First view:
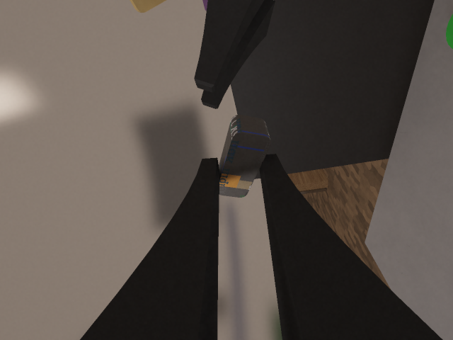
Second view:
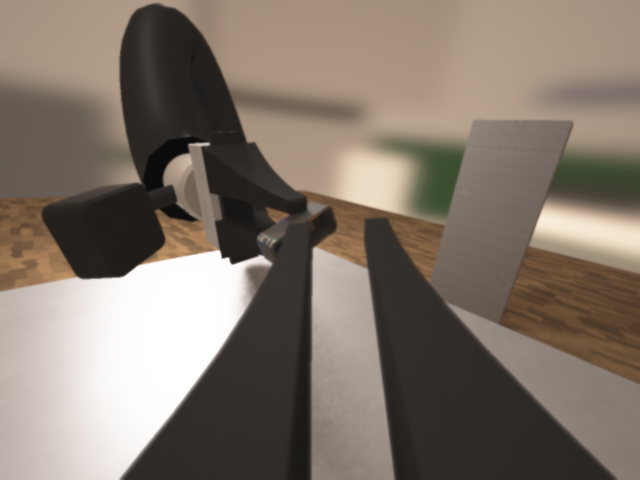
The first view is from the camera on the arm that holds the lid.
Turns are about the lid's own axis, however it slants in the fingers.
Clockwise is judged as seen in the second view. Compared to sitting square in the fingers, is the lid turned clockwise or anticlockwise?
Anticlockwise
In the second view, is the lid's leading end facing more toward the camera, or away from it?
Toward
